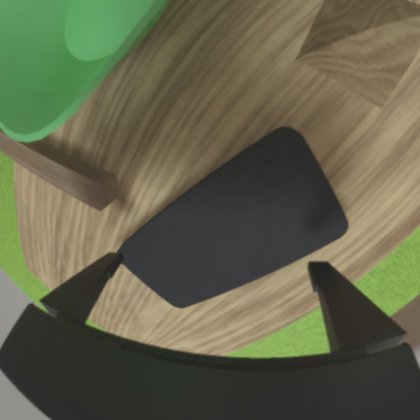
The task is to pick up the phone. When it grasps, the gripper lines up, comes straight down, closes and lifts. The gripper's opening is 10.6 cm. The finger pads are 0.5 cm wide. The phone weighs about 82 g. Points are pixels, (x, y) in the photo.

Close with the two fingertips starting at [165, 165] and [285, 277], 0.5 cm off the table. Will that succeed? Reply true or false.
true
